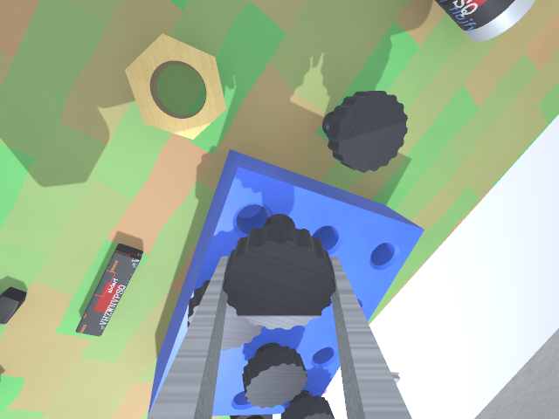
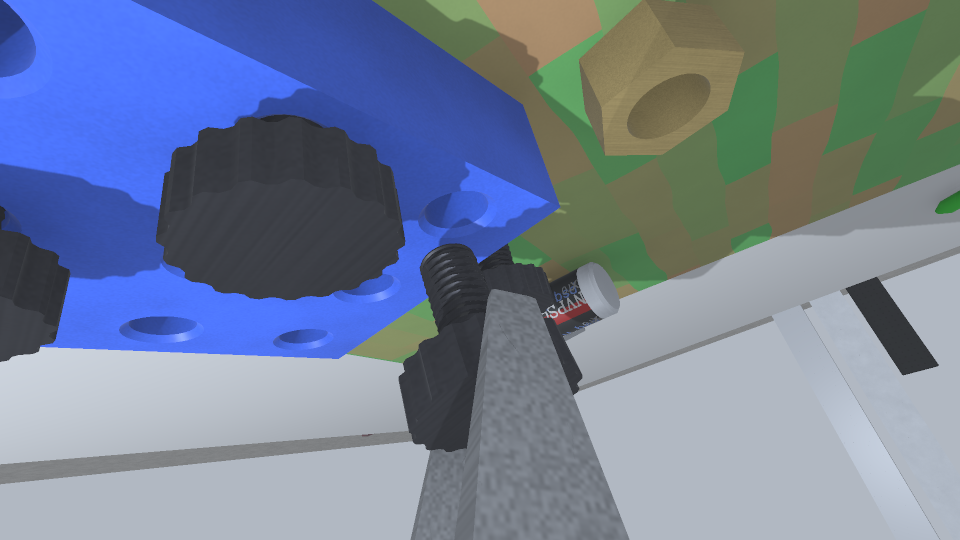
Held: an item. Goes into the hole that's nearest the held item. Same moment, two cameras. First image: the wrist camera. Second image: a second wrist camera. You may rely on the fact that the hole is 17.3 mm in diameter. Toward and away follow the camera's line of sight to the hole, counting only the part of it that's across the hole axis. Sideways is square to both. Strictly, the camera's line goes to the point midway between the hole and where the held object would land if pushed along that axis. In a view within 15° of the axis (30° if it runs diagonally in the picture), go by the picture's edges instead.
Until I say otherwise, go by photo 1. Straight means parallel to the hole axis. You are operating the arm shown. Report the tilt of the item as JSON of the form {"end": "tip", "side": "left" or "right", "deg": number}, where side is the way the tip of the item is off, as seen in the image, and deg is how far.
{"end": "tip", "side": "right", "deg": 14}
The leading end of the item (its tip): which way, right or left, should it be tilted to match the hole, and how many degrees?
Left, 14°
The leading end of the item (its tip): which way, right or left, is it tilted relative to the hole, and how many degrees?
Right, 14°
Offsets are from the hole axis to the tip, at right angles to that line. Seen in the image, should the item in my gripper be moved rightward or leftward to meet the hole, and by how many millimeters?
Leftward, 10 mm
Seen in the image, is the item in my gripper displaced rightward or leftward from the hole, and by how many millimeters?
Rightward, 10 mm
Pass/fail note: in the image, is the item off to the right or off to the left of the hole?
Off to the right
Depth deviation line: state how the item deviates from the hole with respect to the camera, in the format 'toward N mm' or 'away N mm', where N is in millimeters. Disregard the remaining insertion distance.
away 5 mm
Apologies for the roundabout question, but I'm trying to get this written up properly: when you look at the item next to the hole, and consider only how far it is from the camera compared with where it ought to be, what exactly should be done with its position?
Move it closer to the camera
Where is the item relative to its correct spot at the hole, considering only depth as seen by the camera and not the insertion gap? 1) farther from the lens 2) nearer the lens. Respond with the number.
1
